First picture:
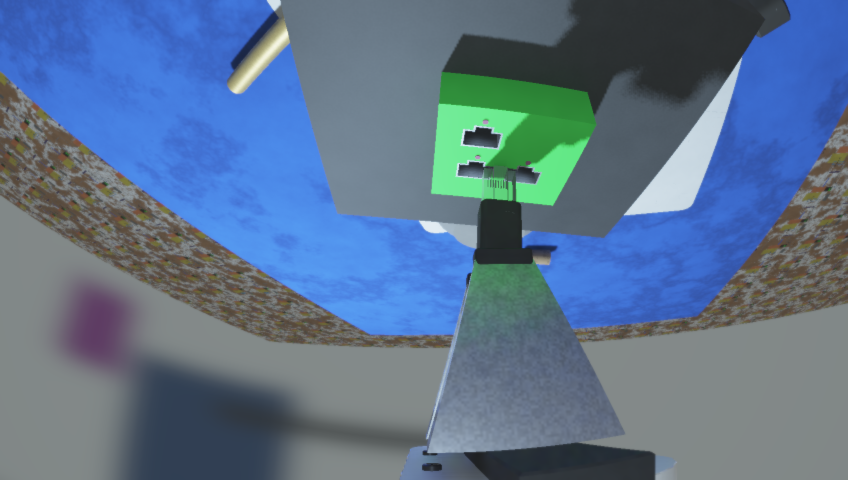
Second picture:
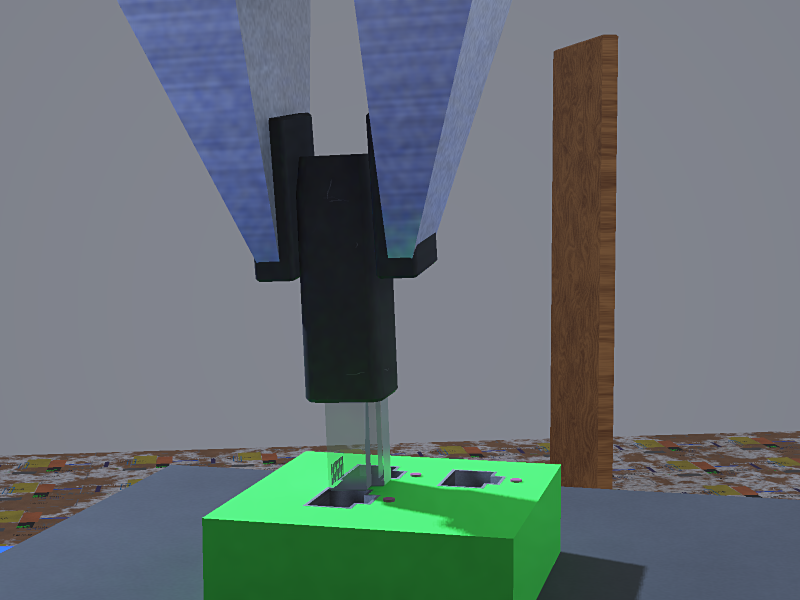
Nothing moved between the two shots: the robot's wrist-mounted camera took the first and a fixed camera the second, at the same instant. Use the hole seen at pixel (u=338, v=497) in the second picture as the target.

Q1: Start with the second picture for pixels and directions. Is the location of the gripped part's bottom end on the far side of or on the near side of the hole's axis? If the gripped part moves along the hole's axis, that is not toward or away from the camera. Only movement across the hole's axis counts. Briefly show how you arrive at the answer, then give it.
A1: The second picture: tip at (356, 483), hole at (338, 497)
The first picture: tip at (498, 174), hole at (522, 176)
Let g be the gap along the axis, d the offset away from the second picture's camera, and s the offset to the right in the second picture
s ≈ 3.0 mm
In the second picture it looks 2.4 mm out along the axis: 0.97 g + 0.24 d = 2.4
In the first picture it looks -8.9 mm across the axis (right is positive): -1.0 d = -8.9
Solving: g = 0.3 mm, d = 8.9 mm
So: far side
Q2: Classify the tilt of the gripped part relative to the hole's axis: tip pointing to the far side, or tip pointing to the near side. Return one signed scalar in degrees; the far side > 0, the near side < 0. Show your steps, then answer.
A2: If it were straight, the gripped part would be seen about 77° from end-on
It's seen about 78° from end-on
Its rear end leans 78 - 77 = 1° to the far side, so its tip points to the near side
So: -1
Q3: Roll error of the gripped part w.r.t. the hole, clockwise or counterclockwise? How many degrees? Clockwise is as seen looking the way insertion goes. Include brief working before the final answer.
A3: Across its tip, its midline runs from (331, 483) to (381, 483)
Matched to the hole, that would run from (332, 482) to (381, 483)
So it's rolled about 2° counterclockwise
So: 2 deg counterclockwise
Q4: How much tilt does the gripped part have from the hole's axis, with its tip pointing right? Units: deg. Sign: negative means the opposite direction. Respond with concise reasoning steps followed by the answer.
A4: Tip at (356, 483)
50 mm back along its center line: (343, 189)
If it were straight, that would be at (354, 189)
The difference has a component of 11.2 px left
At about 5.98 px/mm, that's 11.2 / 5.98 = 1.9 mm
Its rear end leans asin(1.9 / 50) = 2° that way, so its tip points right
So: 2
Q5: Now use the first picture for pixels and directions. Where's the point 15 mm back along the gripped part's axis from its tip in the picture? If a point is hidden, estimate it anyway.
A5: (498, 208)
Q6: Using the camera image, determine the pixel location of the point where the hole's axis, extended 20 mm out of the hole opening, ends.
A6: (525, 222)
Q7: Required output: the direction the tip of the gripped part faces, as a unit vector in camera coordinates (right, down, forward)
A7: [0.09, -0.90, 0.43]
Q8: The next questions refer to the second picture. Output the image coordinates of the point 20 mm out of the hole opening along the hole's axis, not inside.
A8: (337, 377)
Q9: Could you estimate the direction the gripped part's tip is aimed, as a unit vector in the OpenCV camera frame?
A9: [0.04, 1.00, 0.09]
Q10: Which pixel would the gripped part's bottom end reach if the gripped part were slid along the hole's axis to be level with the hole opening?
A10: (356, 485)
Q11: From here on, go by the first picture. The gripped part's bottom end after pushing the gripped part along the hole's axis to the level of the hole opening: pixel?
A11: (498, 173)
